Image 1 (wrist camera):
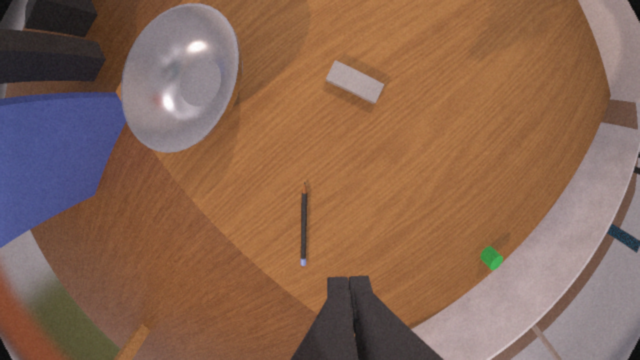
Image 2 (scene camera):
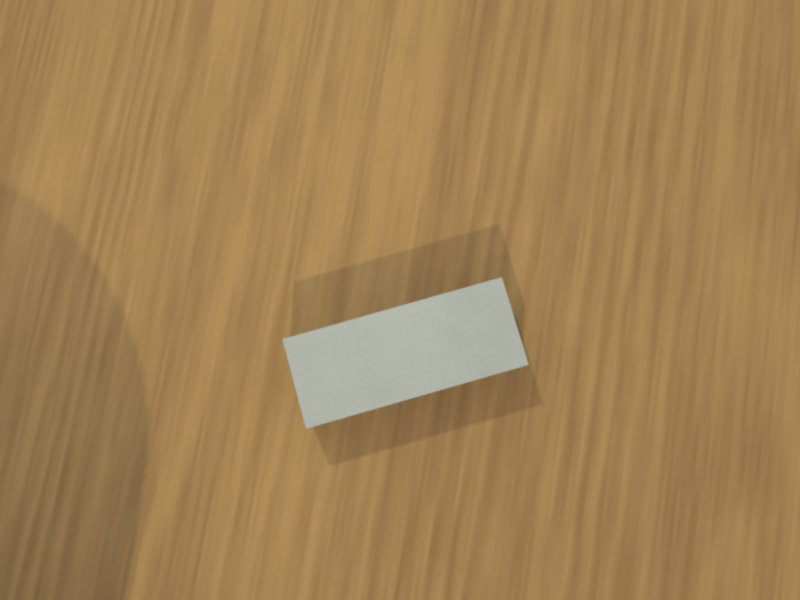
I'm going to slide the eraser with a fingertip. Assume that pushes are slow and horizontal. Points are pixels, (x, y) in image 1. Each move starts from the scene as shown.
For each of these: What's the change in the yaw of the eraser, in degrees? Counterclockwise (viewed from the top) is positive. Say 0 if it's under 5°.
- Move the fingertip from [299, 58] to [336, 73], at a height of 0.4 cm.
0
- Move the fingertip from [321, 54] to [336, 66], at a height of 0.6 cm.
0
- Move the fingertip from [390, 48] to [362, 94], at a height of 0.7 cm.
-46
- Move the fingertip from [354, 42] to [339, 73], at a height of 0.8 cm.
27
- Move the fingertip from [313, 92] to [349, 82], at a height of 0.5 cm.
-22
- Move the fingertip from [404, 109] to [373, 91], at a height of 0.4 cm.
0
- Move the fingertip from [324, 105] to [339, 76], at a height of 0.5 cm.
-31
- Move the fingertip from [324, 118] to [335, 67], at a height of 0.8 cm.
-39
